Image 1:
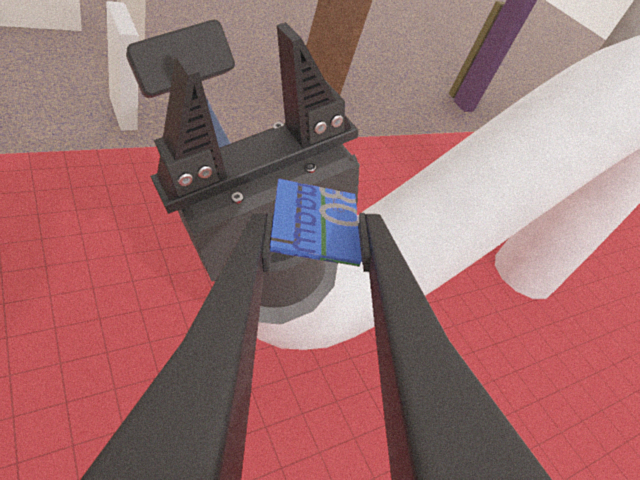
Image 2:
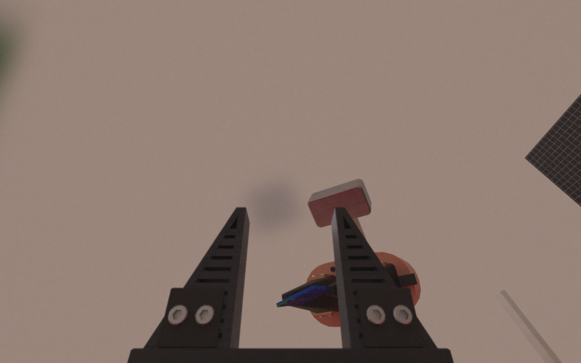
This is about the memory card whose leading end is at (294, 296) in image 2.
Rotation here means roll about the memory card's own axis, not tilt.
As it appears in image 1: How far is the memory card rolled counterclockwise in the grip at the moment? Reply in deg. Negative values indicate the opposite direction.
-13.0
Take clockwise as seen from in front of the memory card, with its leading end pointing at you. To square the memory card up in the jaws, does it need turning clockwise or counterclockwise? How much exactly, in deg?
13.0 degrees clockwise
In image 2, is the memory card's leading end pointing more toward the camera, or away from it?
Toward
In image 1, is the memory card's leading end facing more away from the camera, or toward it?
Away
